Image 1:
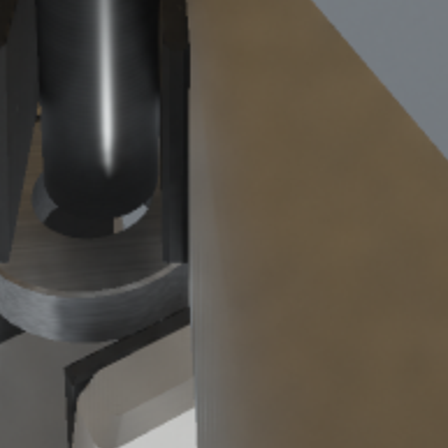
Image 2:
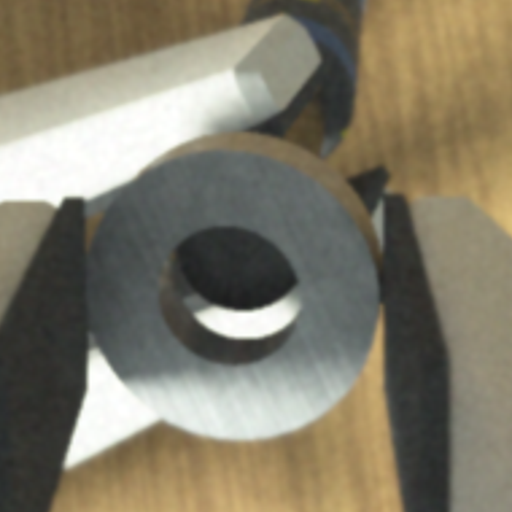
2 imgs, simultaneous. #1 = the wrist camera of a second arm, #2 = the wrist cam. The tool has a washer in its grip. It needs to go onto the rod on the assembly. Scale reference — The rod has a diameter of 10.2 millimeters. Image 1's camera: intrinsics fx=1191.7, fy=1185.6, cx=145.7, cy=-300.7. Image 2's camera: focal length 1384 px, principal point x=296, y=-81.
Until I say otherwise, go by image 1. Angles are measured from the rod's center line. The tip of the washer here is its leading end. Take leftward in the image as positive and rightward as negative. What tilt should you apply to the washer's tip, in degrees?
-4°

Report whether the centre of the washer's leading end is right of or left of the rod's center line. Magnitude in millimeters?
Left, 0.8 mm

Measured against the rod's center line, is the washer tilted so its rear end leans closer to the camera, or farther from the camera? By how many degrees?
Closer, 3°

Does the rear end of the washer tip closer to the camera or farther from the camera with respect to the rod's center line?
Closer
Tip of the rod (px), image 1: x=101, y=174
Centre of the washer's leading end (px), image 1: x=92, y=190
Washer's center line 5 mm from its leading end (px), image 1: x=97, y=234
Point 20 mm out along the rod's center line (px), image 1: x=104, y=332
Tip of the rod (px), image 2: x=241, y=252
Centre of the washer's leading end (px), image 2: x=241, y=270
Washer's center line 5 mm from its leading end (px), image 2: x=229, y=295
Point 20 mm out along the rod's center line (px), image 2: x=208, y=371
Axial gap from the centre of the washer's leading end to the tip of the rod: 1.9 mm
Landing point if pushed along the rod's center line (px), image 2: x=244, y=261
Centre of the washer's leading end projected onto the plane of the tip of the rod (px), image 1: x=92, y=175
